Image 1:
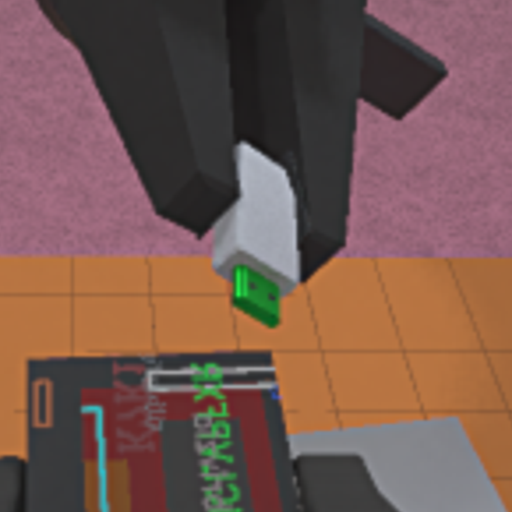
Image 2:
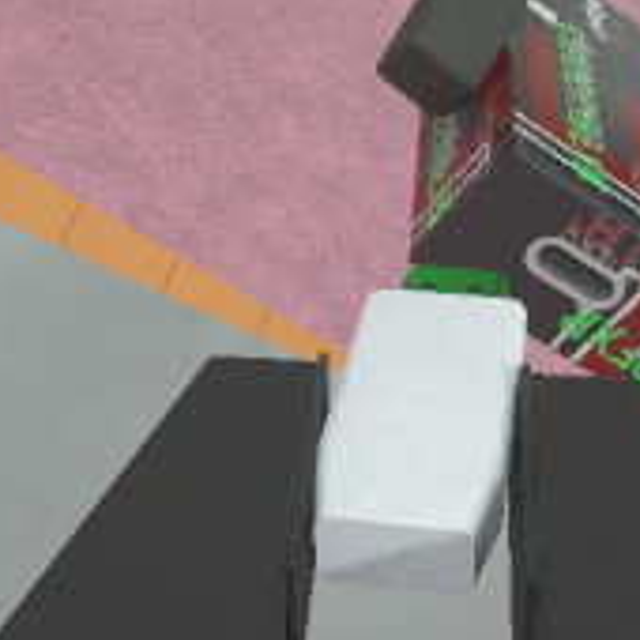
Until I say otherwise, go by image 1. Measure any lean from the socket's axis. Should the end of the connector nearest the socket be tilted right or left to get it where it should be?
right
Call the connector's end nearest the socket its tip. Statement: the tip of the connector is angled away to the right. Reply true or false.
false
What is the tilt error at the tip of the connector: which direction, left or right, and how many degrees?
Left, 7°
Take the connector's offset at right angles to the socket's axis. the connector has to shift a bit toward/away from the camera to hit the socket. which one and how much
toward, 2.3 mm
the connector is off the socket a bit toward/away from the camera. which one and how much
away, 2.3 mm
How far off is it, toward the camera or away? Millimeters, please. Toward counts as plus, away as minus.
-2.3 mm
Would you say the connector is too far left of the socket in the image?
No
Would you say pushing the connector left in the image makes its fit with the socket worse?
No
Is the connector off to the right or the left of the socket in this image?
The right
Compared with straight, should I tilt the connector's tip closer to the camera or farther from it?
Farther from the camera.
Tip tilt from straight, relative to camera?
2° toward the camera.
